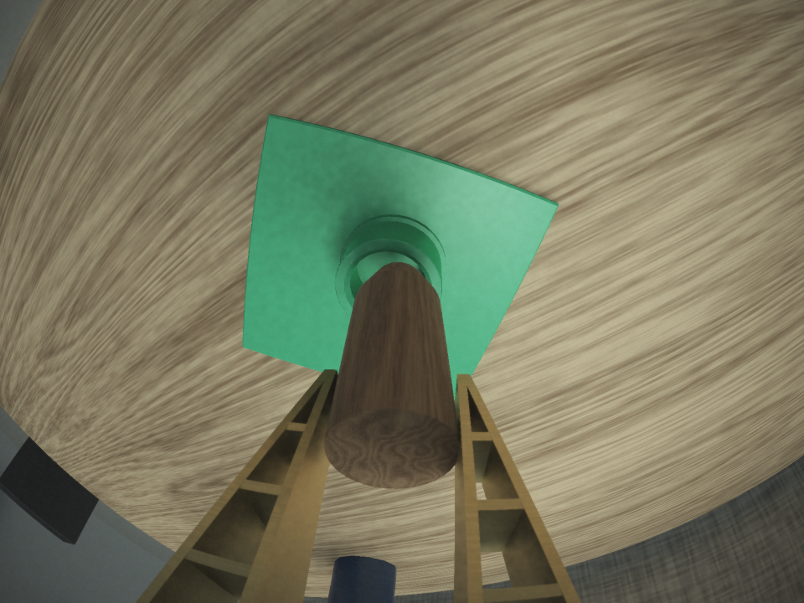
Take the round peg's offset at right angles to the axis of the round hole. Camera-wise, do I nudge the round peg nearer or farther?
farther
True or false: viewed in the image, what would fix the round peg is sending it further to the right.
False
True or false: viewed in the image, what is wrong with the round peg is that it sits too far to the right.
True
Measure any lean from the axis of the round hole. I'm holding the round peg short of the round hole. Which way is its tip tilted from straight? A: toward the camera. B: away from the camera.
B
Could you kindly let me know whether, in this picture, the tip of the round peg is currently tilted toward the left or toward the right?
The tip is tilted toward the left.
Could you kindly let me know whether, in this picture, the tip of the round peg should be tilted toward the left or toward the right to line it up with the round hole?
The tip should be tilted toward the right.
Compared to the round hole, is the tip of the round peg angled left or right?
Left.
